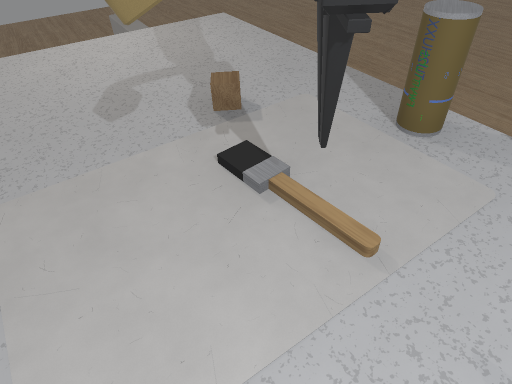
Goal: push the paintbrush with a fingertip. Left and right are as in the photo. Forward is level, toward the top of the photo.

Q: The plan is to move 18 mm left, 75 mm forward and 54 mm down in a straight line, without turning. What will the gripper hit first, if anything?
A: Nothing
